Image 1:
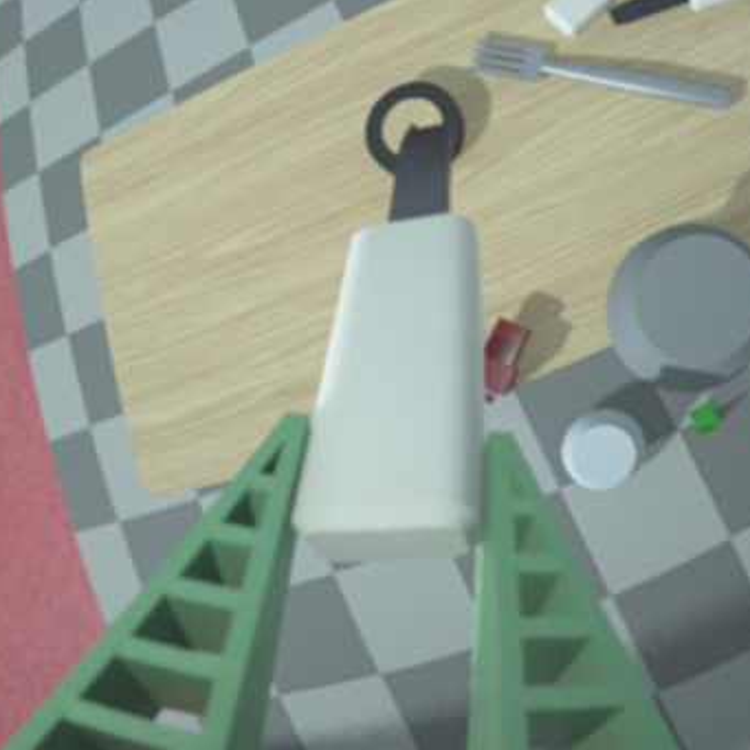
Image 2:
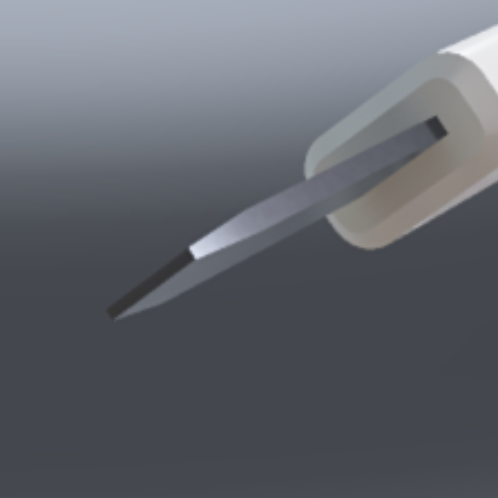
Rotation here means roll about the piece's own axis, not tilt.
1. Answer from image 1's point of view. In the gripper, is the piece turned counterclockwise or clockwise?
counterclockwise
